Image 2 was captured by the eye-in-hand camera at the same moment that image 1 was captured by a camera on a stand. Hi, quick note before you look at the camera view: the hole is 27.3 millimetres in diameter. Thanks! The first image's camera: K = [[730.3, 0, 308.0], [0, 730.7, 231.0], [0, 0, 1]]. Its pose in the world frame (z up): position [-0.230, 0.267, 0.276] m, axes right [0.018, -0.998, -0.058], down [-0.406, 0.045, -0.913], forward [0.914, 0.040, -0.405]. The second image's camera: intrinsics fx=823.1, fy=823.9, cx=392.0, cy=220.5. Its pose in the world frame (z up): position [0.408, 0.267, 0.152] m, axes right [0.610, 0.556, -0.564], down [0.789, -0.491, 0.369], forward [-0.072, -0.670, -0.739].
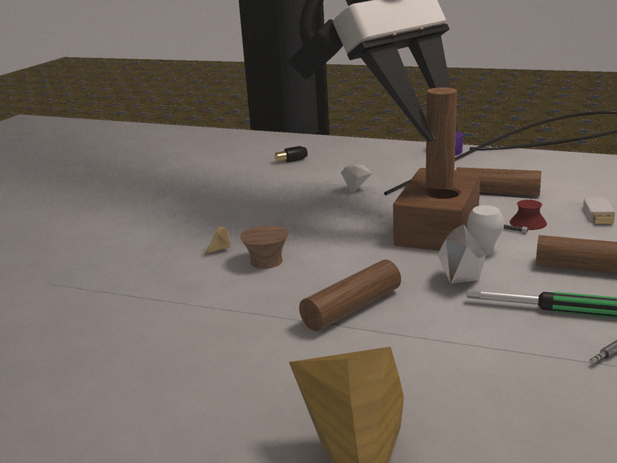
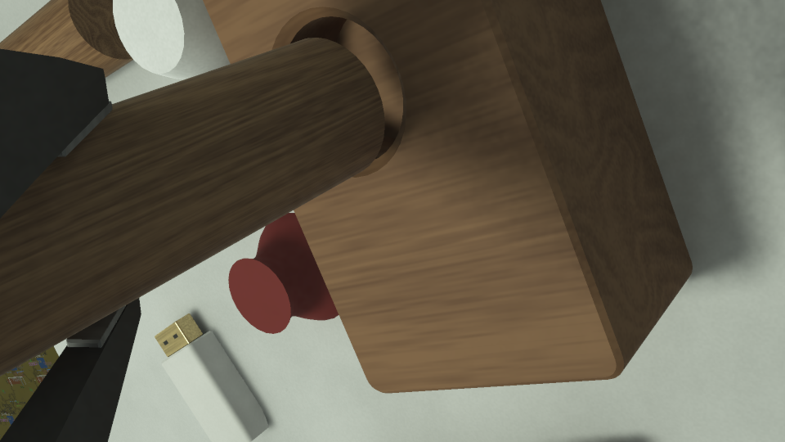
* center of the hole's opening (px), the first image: (443, 192)
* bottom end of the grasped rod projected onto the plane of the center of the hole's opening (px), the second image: (350, 98)
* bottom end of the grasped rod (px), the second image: (326, 109)
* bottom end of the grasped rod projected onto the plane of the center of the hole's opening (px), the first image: (439, 191)
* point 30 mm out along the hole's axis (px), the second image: (213, 145)
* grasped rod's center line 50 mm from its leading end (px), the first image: (441, 128)
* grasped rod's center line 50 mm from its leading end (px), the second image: (80, 219)

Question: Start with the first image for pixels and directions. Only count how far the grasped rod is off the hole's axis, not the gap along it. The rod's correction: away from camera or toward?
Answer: Toward the camera.

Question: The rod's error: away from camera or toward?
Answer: Away from the camera.
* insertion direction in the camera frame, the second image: [0.56, -0.37, 0.74]

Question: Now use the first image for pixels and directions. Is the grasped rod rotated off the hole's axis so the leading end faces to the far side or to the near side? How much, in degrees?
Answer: 0 degrees
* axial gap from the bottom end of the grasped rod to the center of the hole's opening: 7 mm
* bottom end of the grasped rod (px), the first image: (439, 183)
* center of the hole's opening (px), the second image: (334, 95)

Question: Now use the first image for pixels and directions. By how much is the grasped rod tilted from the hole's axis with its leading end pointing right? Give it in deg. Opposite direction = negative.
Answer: 0

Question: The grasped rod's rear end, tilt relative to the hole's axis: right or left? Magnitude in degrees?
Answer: 0 degrees
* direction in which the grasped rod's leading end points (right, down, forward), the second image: [0.56, -0.38, 0.73]

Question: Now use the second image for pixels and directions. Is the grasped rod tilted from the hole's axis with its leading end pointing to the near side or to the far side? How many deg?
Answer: 0 degrees

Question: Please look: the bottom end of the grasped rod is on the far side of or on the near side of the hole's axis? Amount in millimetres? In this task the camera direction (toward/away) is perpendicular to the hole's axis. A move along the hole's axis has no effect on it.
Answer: near side, 3 mm

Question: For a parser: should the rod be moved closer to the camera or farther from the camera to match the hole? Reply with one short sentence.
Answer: It should be moved farther from the camera.
